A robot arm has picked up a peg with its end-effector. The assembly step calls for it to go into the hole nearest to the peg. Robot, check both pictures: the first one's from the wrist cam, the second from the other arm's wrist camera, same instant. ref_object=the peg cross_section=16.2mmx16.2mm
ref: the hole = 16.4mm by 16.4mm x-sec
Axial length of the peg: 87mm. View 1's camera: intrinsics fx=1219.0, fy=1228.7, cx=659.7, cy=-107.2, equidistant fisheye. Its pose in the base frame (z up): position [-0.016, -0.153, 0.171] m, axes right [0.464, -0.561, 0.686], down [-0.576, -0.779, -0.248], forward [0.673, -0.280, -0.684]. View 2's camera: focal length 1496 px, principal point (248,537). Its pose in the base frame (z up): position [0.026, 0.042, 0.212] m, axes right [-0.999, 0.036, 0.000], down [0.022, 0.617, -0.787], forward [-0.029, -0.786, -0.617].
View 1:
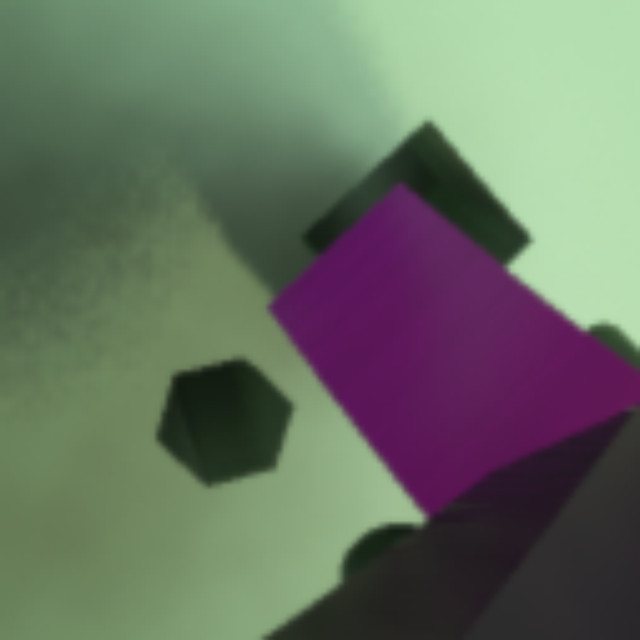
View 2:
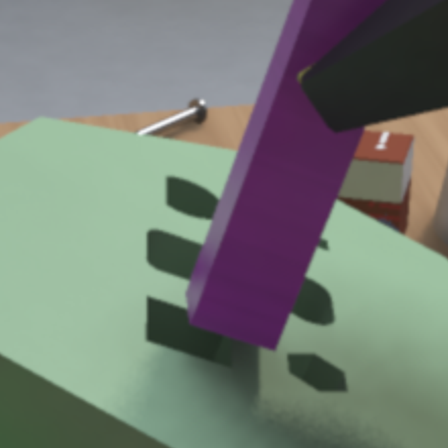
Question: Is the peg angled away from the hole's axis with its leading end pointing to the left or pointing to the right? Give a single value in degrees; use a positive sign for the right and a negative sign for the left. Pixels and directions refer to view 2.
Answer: 2
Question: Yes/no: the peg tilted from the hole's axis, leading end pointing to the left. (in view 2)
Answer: no
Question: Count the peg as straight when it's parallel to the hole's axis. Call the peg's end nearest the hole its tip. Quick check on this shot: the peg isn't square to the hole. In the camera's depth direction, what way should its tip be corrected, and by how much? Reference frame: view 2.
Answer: Away from the camera, 10°
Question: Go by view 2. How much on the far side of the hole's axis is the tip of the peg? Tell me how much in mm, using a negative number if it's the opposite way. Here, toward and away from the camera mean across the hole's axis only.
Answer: 1.9
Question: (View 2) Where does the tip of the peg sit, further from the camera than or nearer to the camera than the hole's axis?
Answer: further
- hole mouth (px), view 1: (420,239)
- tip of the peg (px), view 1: (386,302)
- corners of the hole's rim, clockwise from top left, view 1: (299,237), (428,117), (534,239), (413,357)
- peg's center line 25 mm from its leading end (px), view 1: (516,433)
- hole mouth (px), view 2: (188,331)
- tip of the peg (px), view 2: (229,321)
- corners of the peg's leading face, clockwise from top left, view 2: (185,293), (266,319), (275,351), (190,324)
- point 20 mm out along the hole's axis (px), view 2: (227,237)
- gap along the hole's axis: 4.1 mm
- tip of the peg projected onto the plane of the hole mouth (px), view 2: (221,340)
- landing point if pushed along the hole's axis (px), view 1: (375,290)
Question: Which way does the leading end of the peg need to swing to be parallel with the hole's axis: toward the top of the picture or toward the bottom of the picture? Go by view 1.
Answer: down
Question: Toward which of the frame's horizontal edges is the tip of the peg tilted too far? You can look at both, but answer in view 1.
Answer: Toward the top edge
